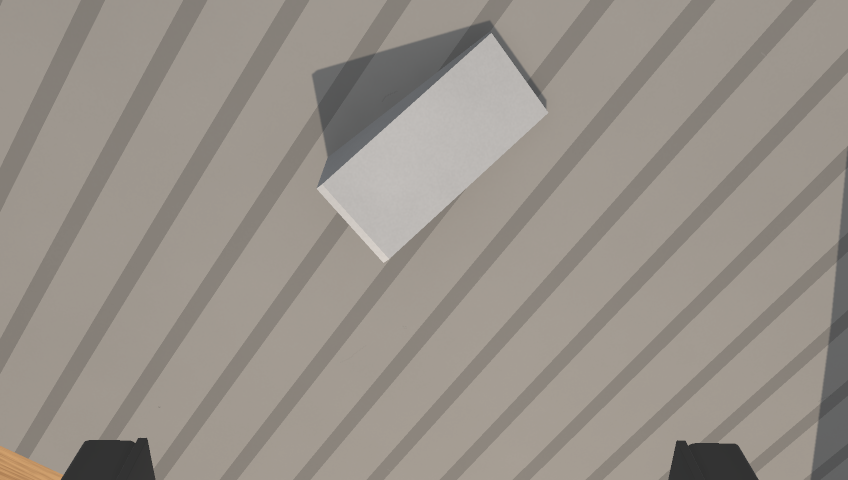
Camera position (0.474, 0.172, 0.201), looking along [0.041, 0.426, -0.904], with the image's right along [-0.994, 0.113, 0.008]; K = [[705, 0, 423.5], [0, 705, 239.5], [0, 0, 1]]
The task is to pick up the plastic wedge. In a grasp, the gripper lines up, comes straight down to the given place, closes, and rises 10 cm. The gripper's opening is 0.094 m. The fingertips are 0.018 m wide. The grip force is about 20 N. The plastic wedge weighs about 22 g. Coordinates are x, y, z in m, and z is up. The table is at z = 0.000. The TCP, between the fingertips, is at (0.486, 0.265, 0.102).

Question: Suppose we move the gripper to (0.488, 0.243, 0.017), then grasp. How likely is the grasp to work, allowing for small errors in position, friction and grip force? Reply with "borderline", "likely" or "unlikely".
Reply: unlikely

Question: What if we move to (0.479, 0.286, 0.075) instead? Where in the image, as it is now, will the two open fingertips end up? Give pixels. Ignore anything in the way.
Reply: (247, 454) and (656, 456)
